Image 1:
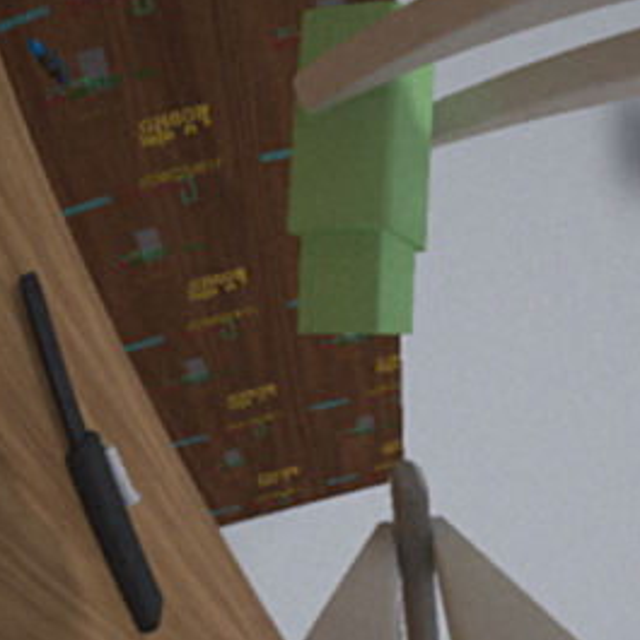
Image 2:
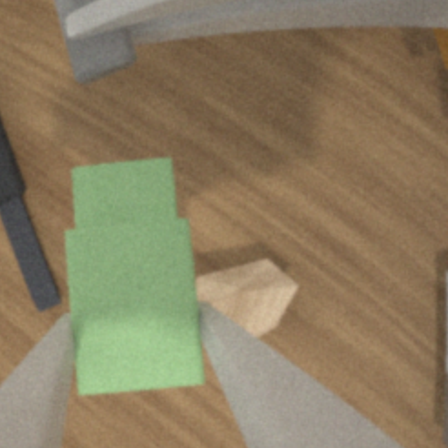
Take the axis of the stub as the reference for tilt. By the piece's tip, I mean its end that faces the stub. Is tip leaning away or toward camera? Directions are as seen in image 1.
toward

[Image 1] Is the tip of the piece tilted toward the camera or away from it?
toward

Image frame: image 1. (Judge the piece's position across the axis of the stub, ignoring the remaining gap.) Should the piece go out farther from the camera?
No

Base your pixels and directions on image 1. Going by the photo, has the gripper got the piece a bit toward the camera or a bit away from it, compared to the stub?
A bit away from the camera, 5 mm.

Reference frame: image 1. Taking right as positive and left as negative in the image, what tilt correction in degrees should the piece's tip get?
6°

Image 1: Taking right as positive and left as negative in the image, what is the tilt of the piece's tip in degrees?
-6°

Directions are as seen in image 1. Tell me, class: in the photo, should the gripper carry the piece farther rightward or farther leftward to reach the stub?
It should carry it farther rightward.

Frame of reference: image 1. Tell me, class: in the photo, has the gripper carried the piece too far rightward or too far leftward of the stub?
It has carried it too far leftward.

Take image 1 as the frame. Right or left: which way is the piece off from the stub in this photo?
It's off to the left.
